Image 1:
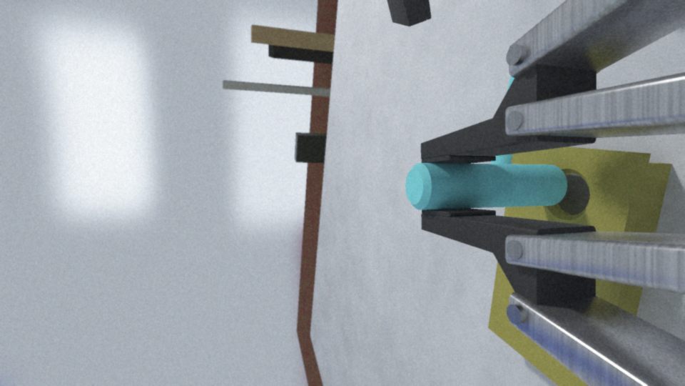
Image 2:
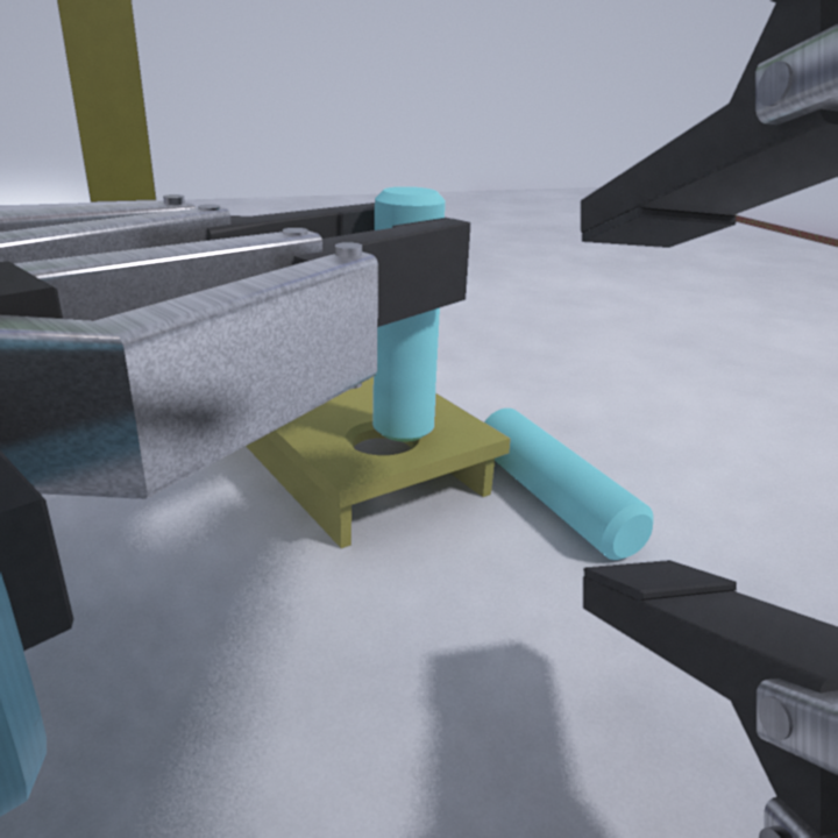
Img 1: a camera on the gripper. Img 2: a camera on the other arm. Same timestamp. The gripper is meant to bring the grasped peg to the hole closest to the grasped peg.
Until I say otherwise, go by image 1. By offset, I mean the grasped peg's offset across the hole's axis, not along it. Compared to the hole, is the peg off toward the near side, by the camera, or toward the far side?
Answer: Toward the far side, 4 mm.
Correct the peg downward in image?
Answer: Yes
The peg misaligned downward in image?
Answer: No
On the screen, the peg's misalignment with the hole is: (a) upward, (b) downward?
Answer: (a) upward
